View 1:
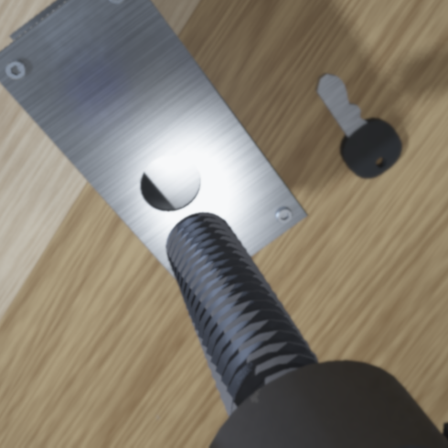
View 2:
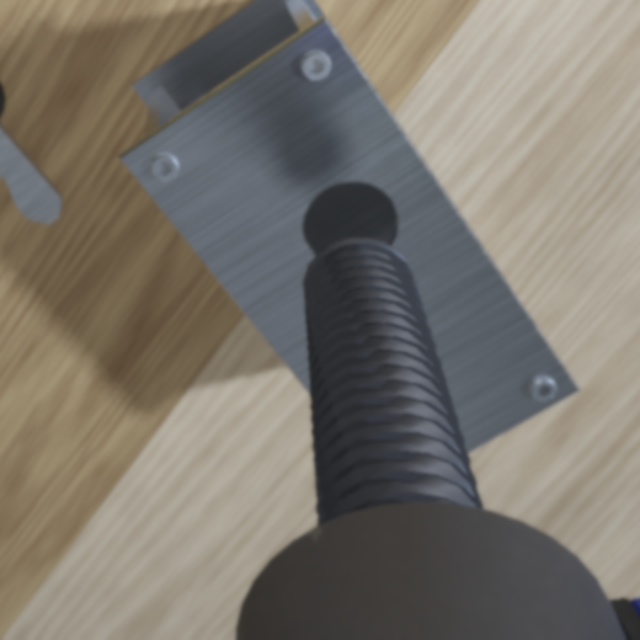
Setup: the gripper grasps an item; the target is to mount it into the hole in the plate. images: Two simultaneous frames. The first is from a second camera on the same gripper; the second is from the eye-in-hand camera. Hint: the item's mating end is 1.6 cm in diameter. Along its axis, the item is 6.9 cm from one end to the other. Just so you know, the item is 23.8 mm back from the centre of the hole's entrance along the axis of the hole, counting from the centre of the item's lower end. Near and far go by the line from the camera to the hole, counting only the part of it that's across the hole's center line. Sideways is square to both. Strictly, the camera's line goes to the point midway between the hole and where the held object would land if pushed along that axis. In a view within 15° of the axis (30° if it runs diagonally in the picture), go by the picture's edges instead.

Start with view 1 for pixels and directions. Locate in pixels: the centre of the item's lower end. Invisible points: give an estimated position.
(198, 241)

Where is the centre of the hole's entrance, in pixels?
(170, 184)

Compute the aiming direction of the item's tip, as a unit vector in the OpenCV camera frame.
[-0.25, -0.26, 0.93]

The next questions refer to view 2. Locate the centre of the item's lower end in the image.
(358, 284)

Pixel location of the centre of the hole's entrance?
(350, 225)

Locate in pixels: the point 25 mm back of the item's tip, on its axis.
(379, 403)

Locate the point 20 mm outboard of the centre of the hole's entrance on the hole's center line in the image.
(375, 289)

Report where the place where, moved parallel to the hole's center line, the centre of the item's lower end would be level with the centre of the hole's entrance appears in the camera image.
(331, 209)

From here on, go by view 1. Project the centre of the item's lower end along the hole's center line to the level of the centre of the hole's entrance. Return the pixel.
(183, 193)

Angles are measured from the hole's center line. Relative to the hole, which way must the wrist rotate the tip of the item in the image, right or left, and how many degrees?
Right, 6 degrees

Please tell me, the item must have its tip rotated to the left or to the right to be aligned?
To the right.

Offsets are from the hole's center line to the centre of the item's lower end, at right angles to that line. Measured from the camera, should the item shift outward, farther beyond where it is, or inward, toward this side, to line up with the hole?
Inward

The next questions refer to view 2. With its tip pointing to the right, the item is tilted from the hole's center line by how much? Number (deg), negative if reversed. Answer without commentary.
5
